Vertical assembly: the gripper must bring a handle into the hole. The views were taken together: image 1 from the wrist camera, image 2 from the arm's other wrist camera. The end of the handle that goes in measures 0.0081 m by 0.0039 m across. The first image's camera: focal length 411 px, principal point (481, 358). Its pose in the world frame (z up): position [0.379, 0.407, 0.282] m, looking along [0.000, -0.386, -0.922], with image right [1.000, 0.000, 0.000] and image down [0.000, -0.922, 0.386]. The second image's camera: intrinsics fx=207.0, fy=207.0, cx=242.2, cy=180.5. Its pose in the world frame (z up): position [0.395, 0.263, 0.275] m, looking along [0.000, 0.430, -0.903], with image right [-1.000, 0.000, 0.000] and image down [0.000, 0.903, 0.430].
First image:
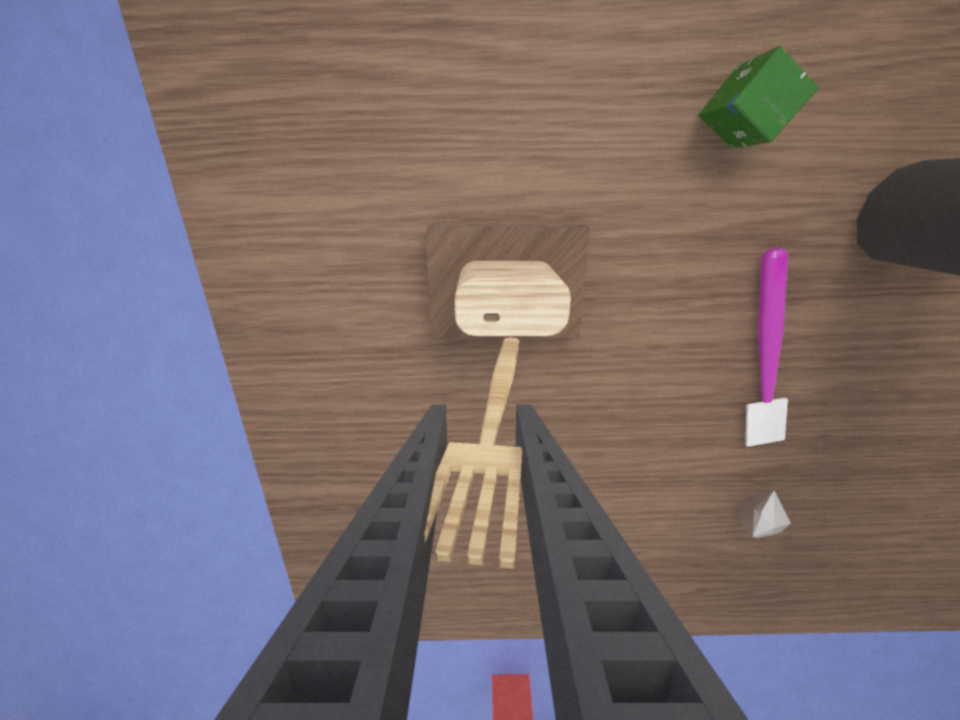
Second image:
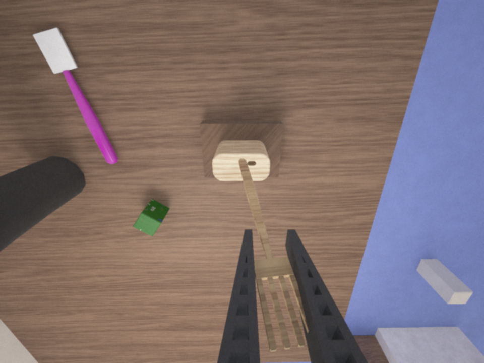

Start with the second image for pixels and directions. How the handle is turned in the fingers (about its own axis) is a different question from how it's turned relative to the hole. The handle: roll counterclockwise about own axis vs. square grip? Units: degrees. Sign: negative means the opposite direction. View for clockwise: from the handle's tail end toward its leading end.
0
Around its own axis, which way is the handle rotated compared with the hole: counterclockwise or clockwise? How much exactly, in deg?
0 degrees
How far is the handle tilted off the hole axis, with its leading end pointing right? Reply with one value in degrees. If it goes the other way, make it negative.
-7
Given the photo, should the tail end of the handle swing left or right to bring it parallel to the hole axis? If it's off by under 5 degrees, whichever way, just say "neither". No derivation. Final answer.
Left
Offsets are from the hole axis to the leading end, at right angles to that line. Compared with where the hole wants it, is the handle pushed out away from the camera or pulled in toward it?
Pulled in
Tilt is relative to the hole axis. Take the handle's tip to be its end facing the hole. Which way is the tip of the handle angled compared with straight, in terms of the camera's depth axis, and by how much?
Toward the camera, 7°
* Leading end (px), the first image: (511, 339)
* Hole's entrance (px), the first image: (491, 317)
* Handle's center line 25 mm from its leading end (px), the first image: (508, 352)
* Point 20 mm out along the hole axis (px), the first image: (492, 329)
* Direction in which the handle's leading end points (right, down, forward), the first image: [0.13, -0.28, 0.95]
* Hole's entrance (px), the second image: (251, 163)
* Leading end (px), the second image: (241, 159)
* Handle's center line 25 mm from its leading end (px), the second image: (245, 171)
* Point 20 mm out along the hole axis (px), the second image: (252, 170)
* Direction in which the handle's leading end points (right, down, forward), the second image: [-0.13, -0.53, 0.84]
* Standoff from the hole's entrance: 0.0118 m
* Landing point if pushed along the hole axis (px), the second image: (241, 155)
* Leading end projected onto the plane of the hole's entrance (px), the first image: (510, 332)
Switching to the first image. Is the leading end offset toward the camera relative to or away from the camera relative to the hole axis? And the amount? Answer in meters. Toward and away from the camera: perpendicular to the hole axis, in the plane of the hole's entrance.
Away, 0.0102 m
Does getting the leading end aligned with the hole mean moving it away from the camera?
No
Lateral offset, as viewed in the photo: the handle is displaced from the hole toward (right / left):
Right
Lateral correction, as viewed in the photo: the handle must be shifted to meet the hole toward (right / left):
Left
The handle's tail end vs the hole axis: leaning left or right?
Left
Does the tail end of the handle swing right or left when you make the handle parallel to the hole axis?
Right
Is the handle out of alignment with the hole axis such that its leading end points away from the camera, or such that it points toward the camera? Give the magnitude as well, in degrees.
Away, 8 degrees
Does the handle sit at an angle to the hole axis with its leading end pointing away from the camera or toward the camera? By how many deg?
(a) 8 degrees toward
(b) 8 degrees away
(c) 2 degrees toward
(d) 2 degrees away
b
